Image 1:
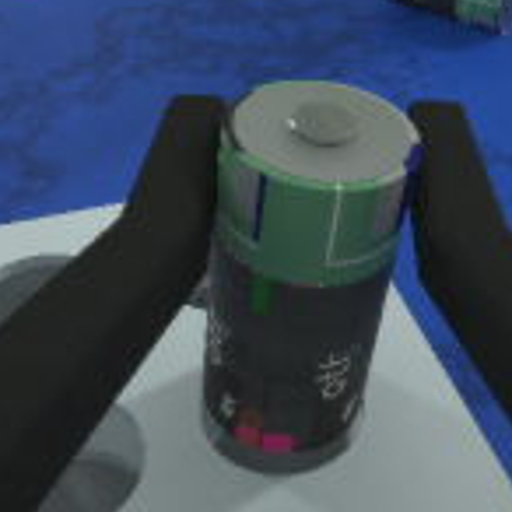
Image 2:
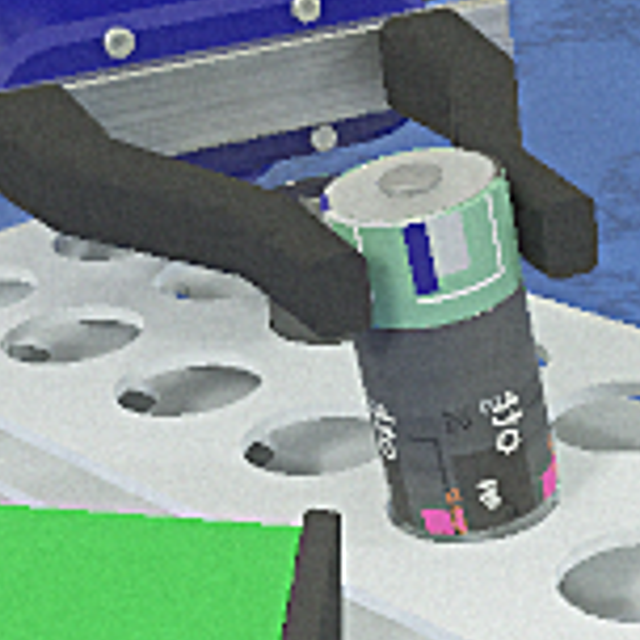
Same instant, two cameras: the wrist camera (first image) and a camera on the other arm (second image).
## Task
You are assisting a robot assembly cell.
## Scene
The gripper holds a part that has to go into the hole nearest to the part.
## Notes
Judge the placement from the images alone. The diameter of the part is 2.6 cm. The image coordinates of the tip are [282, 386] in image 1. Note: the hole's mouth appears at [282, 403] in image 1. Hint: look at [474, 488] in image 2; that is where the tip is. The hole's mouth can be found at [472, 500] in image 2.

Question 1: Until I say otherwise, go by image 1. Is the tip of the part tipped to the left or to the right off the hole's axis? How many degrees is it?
Left, 6°
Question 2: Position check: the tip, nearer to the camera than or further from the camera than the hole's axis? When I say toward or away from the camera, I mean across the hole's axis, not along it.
Further
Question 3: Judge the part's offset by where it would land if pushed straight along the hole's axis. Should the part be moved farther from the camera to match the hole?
No
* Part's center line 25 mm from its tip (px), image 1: [300, 271]
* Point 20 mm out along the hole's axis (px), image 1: [282, 315]
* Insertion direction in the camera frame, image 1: [-0.02, 0.83, 0.56]
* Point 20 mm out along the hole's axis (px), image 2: [460, 382]
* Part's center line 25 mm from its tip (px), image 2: [444, 343]
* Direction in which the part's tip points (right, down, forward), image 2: [0.15, 0.81, 0.56]
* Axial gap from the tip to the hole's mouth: 2.7 mm
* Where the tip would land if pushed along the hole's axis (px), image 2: [476, 503]
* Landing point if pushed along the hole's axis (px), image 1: [282, 397]
